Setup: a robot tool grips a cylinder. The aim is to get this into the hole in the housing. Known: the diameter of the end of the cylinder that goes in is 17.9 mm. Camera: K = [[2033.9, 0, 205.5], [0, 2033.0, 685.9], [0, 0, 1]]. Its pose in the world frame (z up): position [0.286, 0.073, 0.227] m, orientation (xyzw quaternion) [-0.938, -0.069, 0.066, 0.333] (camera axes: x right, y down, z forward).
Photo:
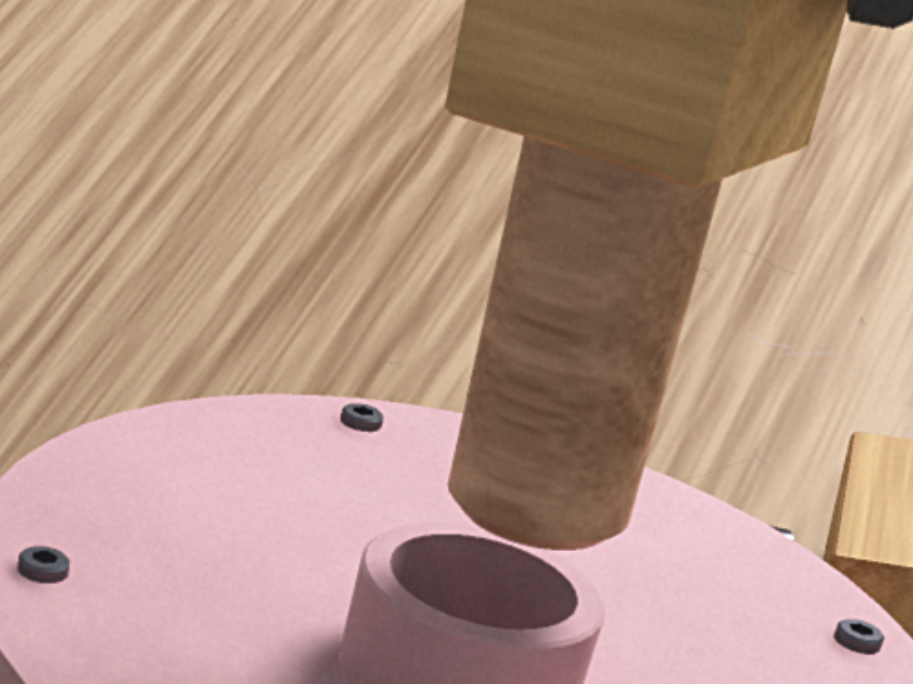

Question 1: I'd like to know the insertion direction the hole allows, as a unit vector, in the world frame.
[-0.18, -0.36, -0.92]

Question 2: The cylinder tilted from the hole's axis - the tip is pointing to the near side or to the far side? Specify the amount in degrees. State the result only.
Near side, 1.2 degrees

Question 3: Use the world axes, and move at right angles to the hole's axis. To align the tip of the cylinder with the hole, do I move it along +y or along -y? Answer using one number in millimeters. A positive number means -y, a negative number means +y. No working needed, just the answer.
-0.8

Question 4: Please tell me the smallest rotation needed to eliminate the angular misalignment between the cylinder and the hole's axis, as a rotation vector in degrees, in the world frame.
[1, 2, -1]

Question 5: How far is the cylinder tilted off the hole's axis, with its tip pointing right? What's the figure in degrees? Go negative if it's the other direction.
1.9

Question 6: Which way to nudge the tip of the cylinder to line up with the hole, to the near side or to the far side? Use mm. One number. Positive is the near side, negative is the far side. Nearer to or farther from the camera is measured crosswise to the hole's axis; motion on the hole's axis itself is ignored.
-0.5

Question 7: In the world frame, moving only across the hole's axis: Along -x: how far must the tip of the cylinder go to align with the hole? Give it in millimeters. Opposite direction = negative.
3.0
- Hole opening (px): (483, 579)
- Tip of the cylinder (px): (534, 517)
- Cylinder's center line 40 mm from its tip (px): (634, 106)
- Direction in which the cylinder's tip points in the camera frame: [-0.14, 0.86, 0.49]
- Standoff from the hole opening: 8.2 mm
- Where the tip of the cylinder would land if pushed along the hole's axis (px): (513, 589)
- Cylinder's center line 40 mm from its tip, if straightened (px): (649, 111)
